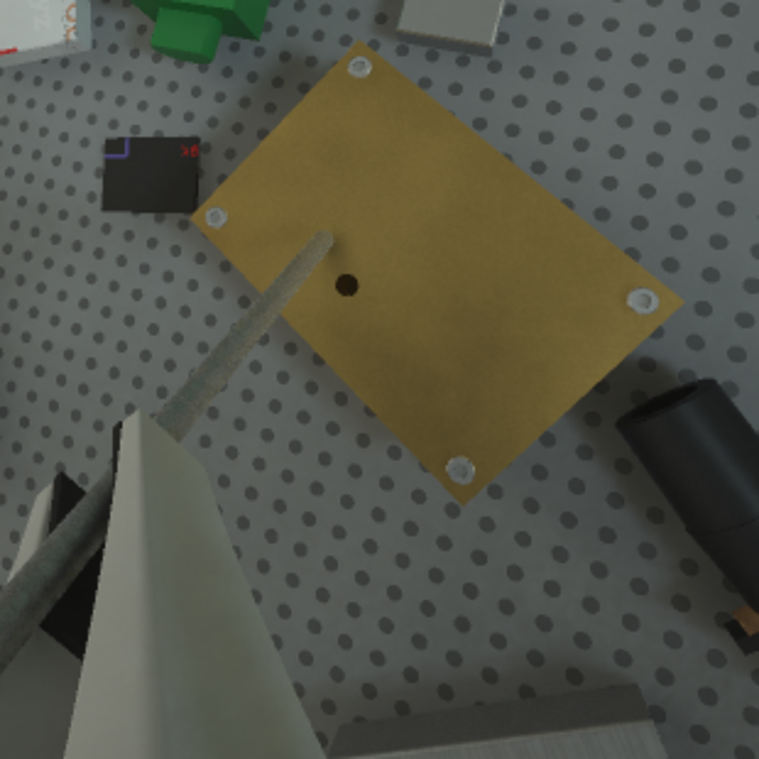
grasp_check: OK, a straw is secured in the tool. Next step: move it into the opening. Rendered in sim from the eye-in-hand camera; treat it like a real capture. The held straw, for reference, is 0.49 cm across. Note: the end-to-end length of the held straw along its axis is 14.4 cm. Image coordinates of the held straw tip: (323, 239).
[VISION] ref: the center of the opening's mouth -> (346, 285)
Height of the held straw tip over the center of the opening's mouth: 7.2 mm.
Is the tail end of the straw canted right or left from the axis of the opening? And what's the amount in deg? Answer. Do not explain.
left, 4°

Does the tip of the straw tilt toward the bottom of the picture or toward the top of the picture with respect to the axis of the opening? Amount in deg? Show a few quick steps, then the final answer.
Tip at (323, 239)
50 mm back along its center line: (264, 311)
If it were straight, that would be at (275, 218)
The difference has a component of 92.1 px toward the bottom of the picture
At about 5.4 px/mm, that's 92.1 / 5.4 = 17.1 mm
Its tail end leans asin(17.1 / 50) = 20° that way, so its tip points toward the top of the picture
Final answer: up, 20°

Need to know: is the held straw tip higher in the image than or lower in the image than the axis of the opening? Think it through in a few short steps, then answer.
Tip at (323, 239), opening at (346, 285)
Gap along the axis ≈ 7.2 mm
Pushed straight in, it lands at (328, 241)
Its miss has a component of 43.9 px toward the top of the picture
Scale that way ≈ 4.1 px/mm
Offset = 43.9 / 4.1 = 10.7 mm
Final answer: higher

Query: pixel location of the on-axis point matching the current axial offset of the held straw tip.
(342, 284)
